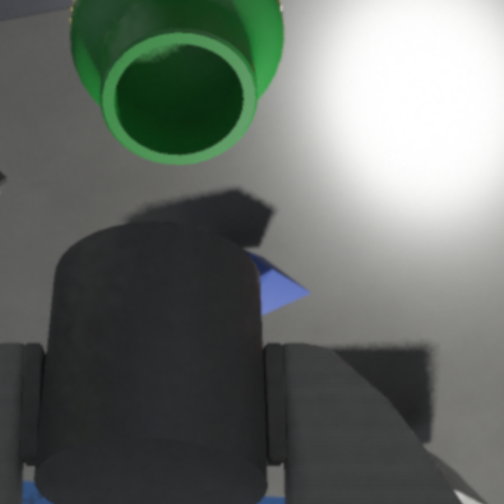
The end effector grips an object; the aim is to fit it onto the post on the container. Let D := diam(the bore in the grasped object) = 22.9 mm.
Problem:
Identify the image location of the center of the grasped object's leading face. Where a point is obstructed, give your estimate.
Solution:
(157, 283)
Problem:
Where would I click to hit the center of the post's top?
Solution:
(178, 102)
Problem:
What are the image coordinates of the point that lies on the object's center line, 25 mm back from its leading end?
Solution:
(151, 457)
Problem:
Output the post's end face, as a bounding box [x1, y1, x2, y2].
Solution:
[102, 33, 254, 163]
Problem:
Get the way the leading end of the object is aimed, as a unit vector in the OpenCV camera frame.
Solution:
[0.03, -0.86, 0.52]
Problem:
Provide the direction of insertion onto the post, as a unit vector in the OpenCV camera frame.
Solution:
[0.00, -0.73, 0.68]
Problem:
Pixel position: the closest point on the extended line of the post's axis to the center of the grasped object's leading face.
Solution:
(182, 212)
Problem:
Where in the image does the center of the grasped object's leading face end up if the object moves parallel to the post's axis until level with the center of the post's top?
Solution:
(156, 171)
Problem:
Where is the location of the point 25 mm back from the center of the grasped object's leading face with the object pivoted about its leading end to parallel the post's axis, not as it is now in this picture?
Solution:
(157, 434)
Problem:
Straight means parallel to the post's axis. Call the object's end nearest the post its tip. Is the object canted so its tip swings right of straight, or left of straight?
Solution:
Right
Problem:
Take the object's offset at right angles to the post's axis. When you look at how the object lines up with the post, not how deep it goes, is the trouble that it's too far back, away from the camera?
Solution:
Yes
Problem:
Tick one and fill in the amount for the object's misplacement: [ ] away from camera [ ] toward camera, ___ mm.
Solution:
Away from camera, 12.0 mm
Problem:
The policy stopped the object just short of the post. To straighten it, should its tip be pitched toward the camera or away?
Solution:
Its tip should be pitched away from the camera.
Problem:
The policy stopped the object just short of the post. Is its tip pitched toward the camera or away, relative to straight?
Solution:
Its tip is pitched toward the camera.
